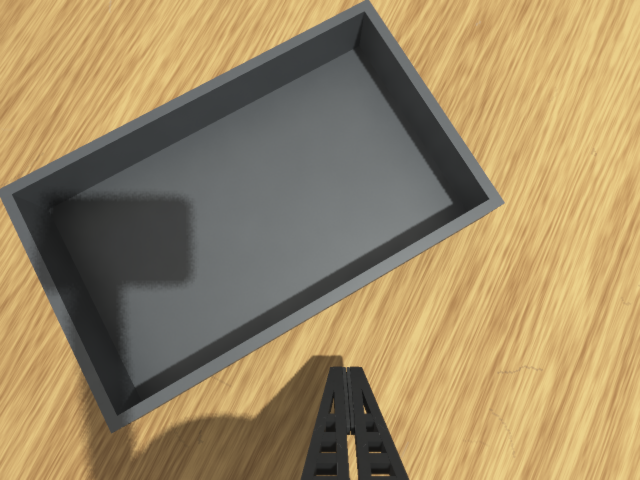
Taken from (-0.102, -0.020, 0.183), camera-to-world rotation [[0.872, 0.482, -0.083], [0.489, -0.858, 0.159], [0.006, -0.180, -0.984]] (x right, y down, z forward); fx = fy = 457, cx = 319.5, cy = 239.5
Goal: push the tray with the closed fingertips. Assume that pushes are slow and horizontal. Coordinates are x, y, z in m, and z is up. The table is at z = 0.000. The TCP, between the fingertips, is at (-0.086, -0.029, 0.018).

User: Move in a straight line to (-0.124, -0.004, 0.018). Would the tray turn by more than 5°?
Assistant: No

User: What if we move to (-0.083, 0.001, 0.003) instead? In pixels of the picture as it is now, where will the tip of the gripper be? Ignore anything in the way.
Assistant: (385, 300)

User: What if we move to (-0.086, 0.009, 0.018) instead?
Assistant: (396, 276)

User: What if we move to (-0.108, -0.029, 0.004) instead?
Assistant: (291, 337)
